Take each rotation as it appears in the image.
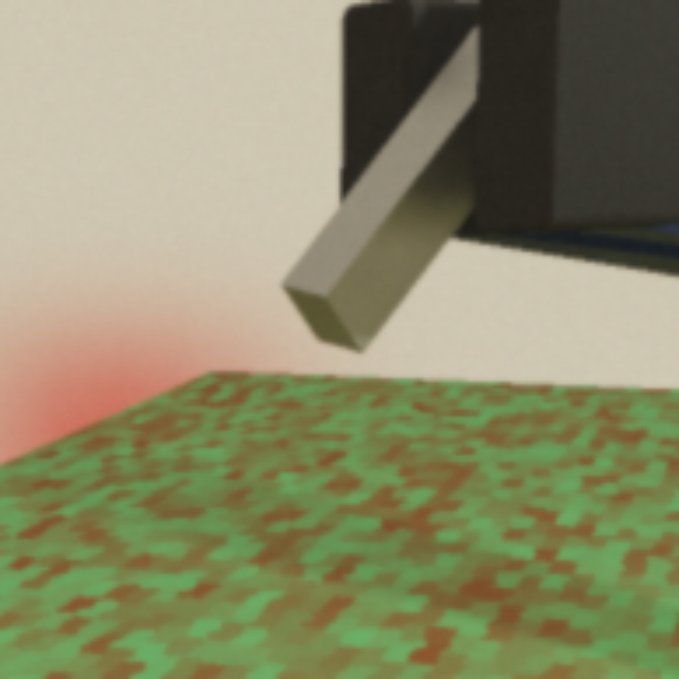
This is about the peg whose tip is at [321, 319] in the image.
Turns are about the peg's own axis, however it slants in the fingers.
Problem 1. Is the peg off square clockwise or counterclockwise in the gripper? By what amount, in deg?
11° clockwise
